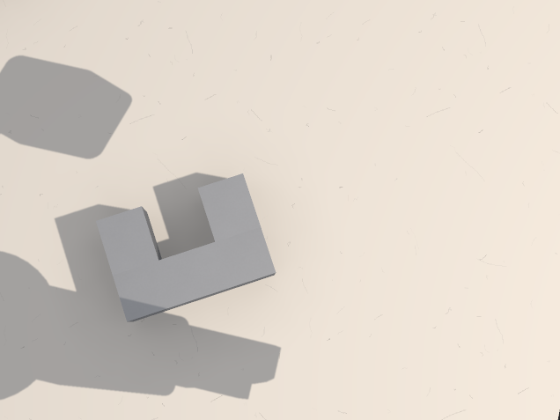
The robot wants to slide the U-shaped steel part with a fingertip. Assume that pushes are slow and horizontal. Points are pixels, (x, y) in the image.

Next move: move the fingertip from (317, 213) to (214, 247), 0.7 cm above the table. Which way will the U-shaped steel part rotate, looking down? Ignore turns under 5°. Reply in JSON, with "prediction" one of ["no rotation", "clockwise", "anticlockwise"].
{"prediction": "no rotation"}
